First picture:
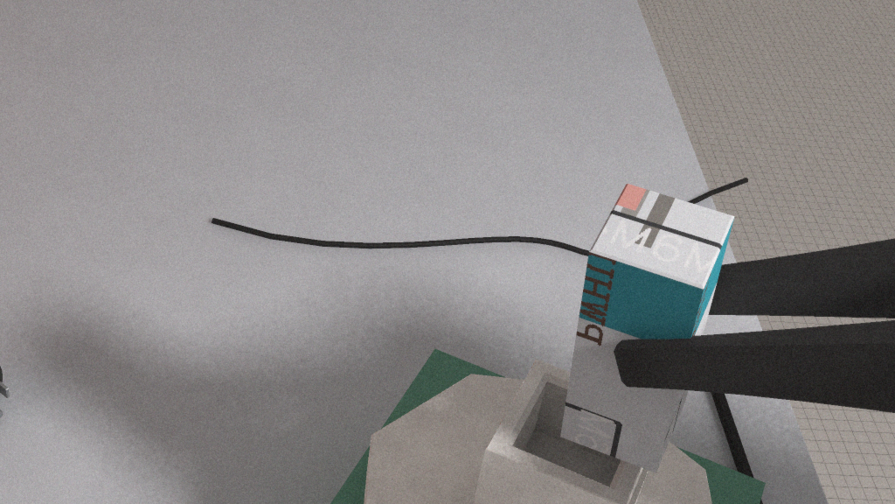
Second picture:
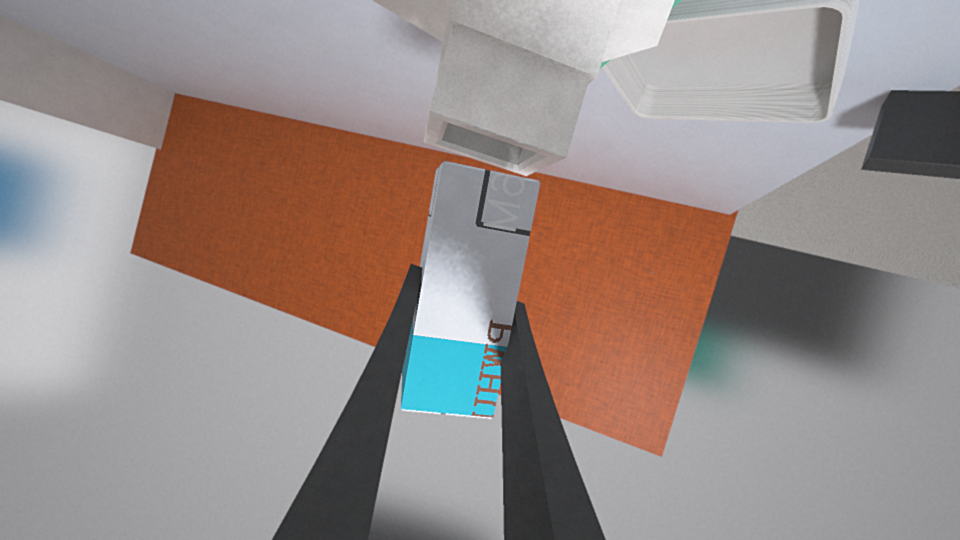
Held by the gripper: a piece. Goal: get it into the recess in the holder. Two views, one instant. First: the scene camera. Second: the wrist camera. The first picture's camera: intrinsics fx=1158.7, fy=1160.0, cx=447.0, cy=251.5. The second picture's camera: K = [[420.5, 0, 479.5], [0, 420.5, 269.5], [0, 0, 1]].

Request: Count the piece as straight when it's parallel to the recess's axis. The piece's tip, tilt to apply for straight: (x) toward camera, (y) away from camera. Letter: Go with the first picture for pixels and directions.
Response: x
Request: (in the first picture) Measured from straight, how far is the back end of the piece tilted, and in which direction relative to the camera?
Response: 6°, toward the camera
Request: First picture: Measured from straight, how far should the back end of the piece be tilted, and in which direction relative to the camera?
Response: 6°, away from the camera
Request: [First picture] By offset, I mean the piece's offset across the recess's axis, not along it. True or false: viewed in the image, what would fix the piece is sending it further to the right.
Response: False
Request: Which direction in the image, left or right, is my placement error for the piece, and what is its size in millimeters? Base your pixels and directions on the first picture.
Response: Right, 14.3 mm
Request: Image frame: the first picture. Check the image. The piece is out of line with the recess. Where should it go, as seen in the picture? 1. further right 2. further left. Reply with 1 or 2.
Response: 2
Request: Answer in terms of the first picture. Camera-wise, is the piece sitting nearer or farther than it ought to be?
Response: nearer
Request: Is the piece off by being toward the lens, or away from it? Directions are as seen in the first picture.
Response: Toward the lens, 1.2 mm.
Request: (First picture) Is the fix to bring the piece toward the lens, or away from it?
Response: Away from the lens, 1.2 mm.
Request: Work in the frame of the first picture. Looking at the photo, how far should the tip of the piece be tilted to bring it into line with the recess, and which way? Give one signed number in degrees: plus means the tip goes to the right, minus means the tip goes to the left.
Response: -4°
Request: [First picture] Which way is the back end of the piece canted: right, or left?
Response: It's canted left.
